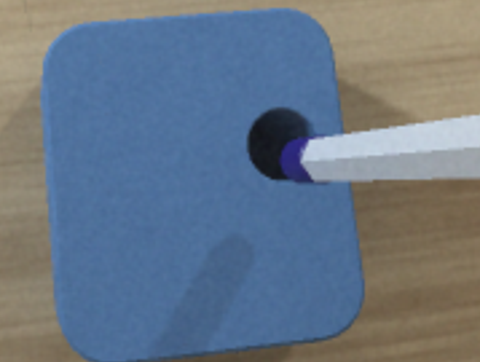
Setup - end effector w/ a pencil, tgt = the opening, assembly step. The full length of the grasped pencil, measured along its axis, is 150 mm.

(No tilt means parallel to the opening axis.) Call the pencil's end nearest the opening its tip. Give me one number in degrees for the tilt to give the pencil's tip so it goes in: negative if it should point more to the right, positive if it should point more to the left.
-3°
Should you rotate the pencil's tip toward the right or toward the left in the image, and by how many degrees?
Toward the right, 3°
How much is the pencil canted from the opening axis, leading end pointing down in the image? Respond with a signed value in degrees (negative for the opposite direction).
-3
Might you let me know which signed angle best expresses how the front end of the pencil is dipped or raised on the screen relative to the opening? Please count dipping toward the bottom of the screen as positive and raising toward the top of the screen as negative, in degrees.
-3°
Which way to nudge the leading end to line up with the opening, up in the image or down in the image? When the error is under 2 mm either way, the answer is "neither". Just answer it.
Up
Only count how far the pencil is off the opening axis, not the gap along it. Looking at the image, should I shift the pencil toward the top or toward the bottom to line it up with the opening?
Shift it toward the top of the image.
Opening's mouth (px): [283, 144]
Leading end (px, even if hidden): [300, 161]
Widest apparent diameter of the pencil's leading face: 35 px
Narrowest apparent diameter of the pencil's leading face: 33 px
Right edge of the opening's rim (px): [318, 145]
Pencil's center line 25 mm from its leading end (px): [340, 157]
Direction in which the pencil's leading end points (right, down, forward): [-0.18, 0.21, 0.96]
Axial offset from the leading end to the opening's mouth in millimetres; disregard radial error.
Can't tell exactly when looking along the axis: roughly 7 to 32 mm. A side view would help.
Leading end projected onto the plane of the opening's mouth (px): [289, 164]
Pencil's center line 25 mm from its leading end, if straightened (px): [333, 150]
